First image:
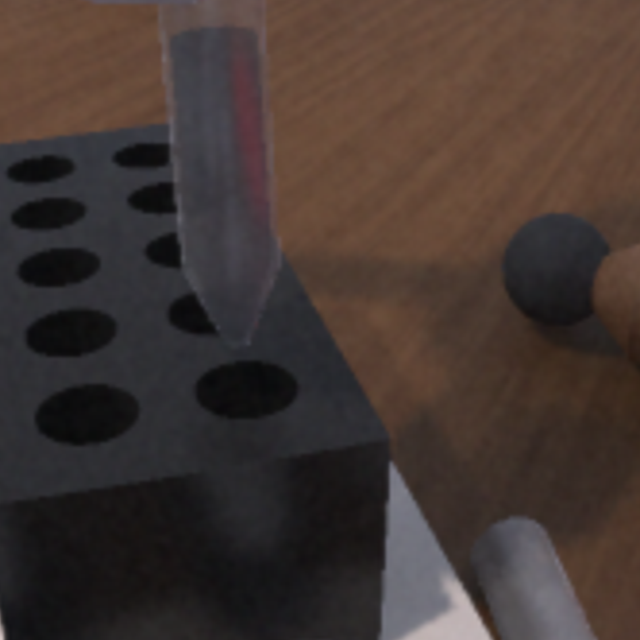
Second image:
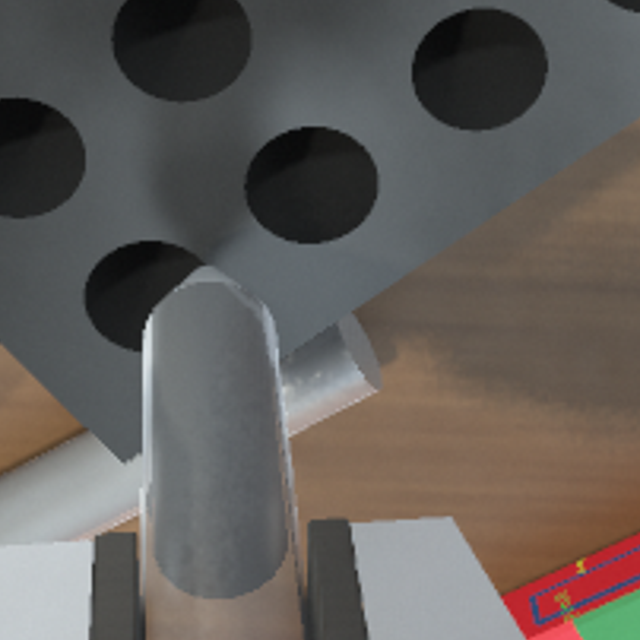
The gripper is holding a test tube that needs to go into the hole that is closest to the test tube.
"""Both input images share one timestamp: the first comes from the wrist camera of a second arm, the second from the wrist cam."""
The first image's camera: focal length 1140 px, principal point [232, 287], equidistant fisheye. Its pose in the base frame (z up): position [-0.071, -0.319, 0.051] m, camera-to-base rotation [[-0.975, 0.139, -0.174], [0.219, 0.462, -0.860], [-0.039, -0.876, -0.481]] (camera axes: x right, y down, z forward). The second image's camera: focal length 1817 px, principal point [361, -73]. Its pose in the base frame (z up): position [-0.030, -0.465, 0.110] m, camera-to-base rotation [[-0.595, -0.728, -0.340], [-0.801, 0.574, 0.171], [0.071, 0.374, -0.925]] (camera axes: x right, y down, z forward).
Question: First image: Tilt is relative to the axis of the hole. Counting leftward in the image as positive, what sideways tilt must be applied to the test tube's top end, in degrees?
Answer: -2°
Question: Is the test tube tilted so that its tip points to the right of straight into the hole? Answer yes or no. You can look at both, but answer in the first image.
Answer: yes
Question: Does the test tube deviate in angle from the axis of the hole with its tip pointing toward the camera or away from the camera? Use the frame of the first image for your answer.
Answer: toward
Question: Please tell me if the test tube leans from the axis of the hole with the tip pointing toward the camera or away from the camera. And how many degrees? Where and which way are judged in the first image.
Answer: 3° toward
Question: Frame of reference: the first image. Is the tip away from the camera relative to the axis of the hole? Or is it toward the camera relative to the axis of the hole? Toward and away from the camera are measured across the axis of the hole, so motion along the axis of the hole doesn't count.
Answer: away
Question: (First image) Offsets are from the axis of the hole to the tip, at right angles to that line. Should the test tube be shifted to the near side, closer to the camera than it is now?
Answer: Yes
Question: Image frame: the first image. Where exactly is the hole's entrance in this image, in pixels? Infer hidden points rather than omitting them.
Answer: [246, 388]
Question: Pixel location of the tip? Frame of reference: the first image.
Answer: [237, 343]
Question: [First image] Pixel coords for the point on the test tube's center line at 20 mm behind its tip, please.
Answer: [222, 156]
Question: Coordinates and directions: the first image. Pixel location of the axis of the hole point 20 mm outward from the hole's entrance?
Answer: [238, 203]
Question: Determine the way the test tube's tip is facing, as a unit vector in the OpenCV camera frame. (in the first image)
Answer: [0.07, 0.90, 0.43]
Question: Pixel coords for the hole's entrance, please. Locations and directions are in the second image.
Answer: [150, 297]
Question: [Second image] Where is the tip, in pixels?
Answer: [206, 279]
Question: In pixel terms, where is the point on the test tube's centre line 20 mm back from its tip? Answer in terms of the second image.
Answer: [215, 431]
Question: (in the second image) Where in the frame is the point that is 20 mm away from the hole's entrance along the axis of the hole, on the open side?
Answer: [139, 462]
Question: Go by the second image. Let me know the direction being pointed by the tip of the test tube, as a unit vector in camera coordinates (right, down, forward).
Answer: [-0.11, -0.32, 0.94]
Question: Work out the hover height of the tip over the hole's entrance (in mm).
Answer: 2.1
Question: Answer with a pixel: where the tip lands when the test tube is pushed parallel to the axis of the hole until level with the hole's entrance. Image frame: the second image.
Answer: [206, 264]
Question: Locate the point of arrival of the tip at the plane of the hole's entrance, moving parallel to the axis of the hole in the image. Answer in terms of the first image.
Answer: [238, 360]
